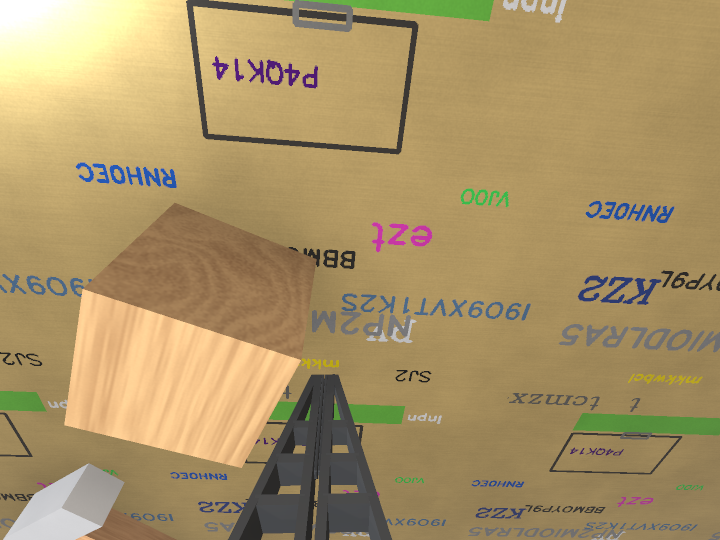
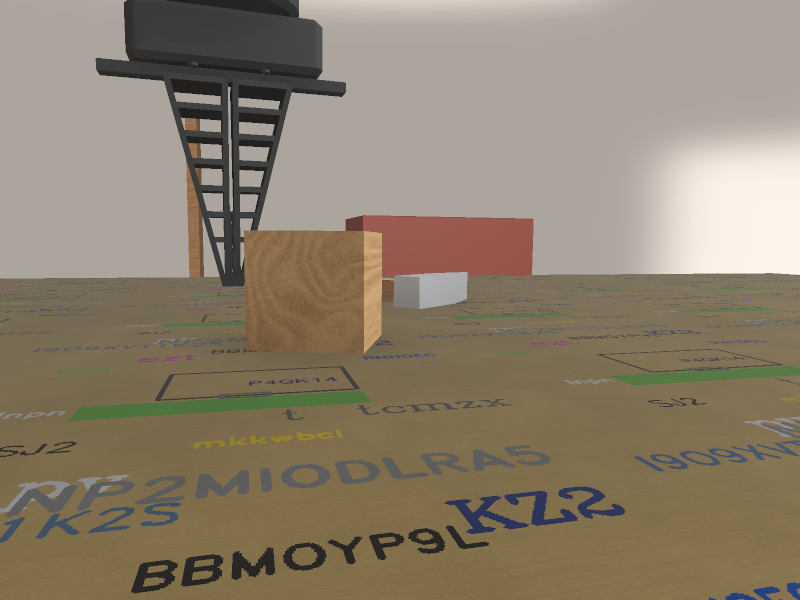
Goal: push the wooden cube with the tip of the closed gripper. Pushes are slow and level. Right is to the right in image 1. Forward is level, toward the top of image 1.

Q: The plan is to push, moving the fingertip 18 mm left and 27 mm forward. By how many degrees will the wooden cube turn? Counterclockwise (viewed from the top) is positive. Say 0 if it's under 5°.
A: 23

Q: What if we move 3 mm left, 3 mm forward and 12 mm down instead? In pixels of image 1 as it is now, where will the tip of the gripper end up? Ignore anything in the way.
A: (318, 352)

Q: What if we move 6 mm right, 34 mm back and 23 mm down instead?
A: (342, 390)

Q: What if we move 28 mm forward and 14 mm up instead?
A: (318, 350)

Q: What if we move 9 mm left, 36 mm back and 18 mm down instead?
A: (311, 402)
